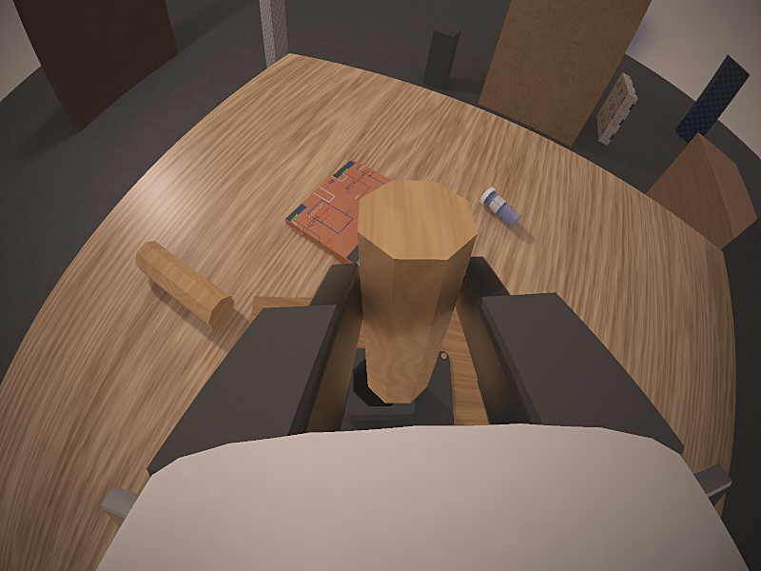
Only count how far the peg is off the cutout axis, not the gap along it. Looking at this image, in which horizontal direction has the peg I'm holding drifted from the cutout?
To the right.
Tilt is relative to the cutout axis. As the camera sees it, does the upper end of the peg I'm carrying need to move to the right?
Yes
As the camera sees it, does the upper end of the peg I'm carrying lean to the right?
No
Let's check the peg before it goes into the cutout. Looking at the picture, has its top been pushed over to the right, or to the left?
Left
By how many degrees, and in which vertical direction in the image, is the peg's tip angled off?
9° down
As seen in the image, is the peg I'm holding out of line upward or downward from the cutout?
downward
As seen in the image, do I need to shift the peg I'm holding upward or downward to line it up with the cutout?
upward
